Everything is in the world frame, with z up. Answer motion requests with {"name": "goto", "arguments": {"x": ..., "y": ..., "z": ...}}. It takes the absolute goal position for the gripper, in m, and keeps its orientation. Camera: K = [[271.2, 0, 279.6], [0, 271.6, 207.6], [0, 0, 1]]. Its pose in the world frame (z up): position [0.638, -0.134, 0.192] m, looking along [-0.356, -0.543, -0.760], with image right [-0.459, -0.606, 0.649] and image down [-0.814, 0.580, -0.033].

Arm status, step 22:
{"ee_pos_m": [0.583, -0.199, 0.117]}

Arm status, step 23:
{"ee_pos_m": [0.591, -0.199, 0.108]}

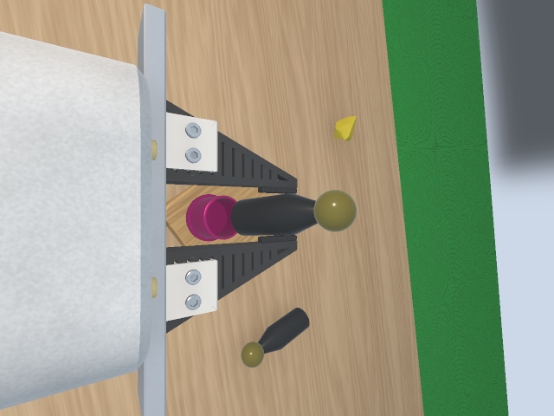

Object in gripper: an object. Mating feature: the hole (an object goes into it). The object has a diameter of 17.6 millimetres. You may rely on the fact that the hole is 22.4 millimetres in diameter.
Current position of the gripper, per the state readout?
[0.591, -0.199, 0.108]
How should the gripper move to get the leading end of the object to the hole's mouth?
{"name": "goto", "arguments": {"x": 0.589, "y": -0.201, "z": 0.084}}
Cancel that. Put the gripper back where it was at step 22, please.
{"name": "goto", "arguments": {"x": 0.583, "y": -0.199, "z": 0.117}}
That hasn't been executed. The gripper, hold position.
{"name": "goto", "arguments": {"x": 0.591, "y": -0.199, "z": 0.108}}
